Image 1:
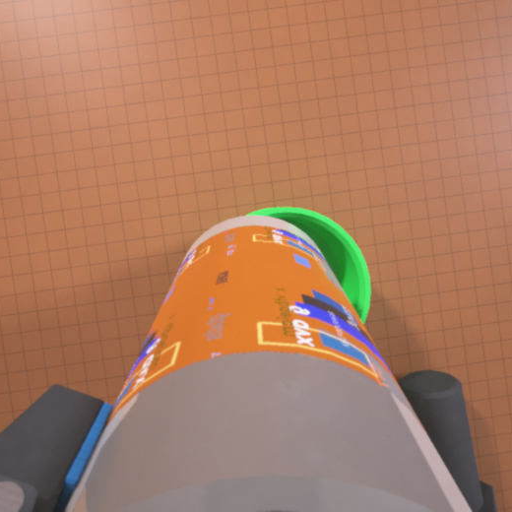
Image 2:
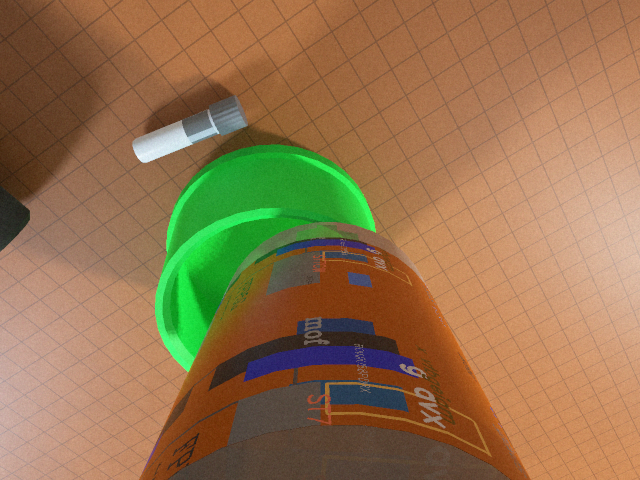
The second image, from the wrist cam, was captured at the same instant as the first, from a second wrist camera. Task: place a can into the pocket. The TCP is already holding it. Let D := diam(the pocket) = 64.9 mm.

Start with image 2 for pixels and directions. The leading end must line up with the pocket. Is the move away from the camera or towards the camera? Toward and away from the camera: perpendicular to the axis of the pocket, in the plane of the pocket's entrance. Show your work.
Leading end at [327, 320], pocket at [277, 313]
Gap along the axis ≈ 8.9 mm
Pushed straight in, it lands at [323, 302]
Its miss has a component of 5.0 px towards the camera
Scale that way ≈ 2.58 px/mm
Offset = 5.0 / 2.58 = 1.9 mm
Answer: Away
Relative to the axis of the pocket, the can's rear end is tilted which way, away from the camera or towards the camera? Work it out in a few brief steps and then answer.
Leading end at [327, 320]
50 mm back along its center line: [330, 423]
If it were straight, that would be at [353, 467]
The difference has a component of 39.6 px towards the camera
At about 3.18 px/mm, that's 39.6 / 3.18 = 12.5 mm
Its rear end leans asin(12.5 / 50) = 14° that way, so its leading end points away from the camera
Answer: Towards
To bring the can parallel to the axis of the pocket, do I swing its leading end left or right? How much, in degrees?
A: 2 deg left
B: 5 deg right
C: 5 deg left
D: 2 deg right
C
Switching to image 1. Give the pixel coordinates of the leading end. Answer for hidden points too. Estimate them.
[254, 286]
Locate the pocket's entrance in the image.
[286, 291]
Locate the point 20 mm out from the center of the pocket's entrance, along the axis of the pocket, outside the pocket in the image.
[292, 299]
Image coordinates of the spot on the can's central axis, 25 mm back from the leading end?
[255, 316]
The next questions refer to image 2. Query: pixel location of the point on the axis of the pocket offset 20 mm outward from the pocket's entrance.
[279, 357]
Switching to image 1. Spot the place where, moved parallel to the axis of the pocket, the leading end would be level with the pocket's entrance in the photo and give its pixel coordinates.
[253, 283]
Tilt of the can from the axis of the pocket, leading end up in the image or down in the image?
Up
